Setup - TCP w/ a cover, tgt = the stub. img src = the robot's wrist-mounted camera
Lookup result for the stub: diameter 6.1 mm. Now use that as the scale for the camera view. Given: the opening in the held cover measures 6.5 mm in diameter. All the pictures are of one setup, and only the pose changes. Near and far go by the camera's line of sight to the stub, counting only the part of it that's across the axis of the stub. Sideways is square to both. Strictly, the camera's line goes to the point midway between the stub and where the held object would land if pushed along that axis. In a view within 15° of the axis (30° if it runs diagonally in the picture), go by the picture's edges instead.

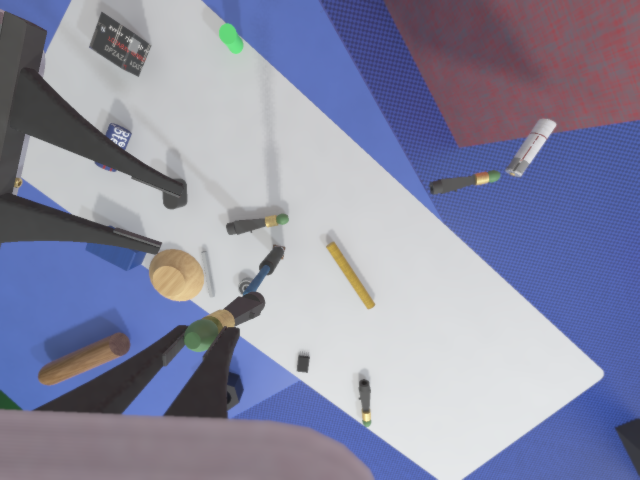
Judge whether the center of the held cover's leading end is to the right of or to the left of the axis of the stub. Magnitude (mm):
Right, 7.3 mm
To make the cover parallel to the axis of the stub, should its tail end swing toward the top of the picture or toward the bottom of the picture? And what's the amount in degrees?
Down, 10°
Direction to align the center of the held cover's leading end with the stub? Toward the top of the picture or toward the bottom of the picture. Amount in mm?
Down, 0.5 mm
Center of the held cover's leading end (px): (254, 302)
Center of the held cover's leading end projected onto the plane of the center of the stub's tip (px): (259, 294)
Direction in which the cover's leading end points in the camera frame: [0.12, -0.01, 0.99]

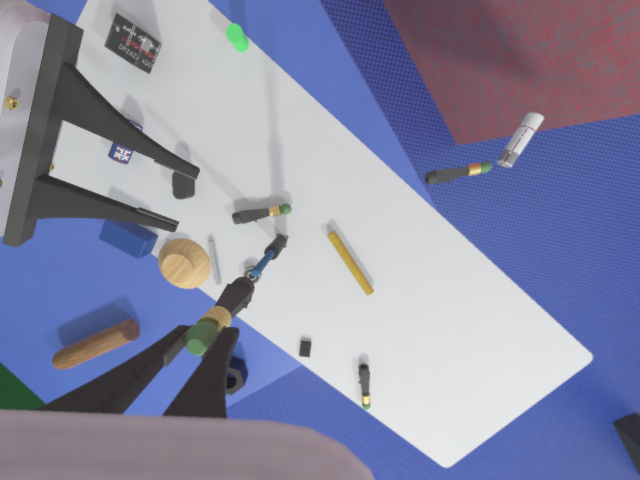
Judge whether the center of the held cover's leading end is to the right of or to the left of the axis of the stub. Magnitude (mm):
0.0 mm
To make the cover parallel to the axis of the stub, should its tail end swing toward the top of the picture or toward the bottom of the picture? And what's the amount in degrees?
0°
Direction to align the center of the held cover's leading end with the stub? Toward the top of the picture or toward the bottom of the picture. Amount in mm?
0.0 mm
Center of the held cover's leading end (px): (243, 287)
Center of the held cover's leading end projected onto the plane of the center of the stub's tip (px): (255, 272)
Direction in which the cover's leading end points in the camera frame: [0.01, -0.19, 0.98]

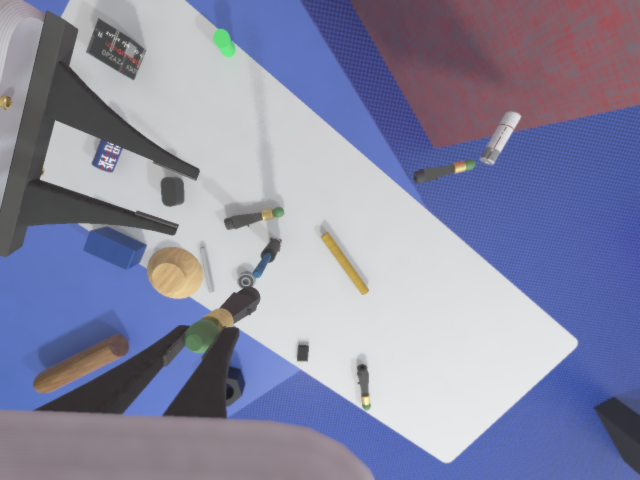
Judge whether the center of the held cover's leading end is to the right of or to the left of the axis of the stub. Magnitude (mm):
Right, 3.1 mm
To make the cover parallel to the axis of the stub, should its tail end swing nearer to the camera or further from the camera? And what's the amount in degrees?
Further, 1°
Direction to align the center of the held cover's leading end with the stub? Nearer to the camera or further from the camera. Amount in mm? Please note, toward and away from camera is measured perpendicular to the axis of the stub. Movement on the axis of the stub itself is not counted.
Nearer, 5.5 mm
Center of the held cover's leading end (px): (249, 297)
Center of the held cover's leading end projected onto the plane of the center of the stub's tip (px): (256, 283)
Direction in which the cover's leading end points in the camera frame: [0.07, -0.07, 1.00]
